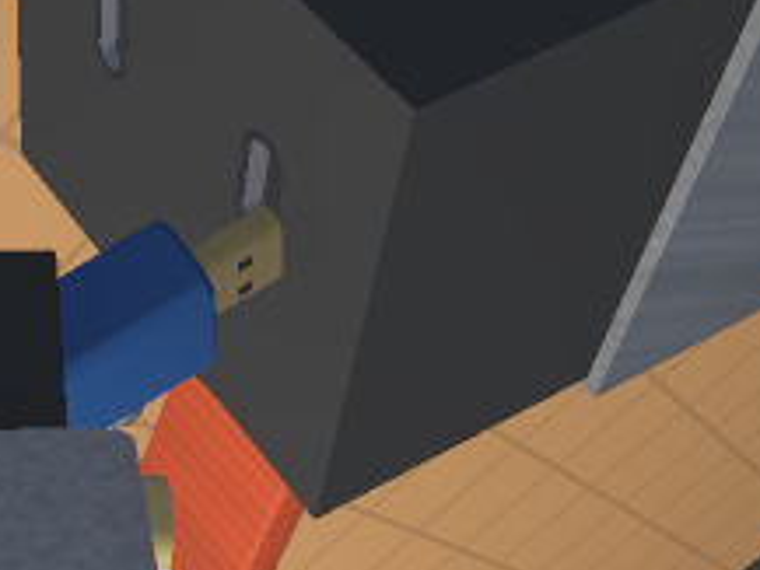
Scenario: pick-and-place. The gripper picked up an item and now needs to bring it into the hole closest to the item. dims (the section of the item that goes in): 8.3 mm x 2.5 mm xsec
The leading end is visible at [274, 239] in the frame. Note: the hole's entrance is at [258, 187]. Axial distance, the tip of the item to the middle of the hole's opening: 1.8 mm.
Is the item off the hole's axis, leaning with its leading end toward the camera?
Yes

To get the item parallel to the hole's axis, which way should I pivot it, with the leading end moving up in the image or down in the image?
Down

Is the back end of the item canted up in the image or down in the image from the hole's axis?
Down

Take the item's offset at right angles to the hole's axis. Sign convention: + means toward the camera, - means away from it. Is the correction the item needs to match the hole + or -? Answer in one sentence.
The correction is -.

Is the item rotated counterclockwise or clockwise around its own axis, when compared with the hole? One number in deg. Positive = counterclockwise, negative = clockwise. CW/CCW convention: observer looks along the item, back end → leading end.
-6

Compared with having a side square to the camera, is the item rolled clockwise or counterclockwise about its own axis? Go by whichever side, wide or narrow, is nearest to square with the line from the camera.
Counterclockwise

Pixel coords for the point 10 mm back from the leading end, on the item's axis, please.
[153, 312]

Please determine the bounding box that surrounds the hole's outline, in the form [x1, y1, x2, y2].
[243, 140, 274, 232]

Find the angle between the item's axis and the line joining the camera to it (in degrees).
73

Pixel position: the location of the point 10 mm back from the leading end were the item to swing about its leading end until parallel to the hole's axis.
[152, 297]

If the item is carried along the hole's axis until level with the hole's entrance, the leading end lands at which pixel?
[296, 229]

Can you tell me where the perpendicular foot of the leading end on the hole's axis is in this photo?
[237, 197]
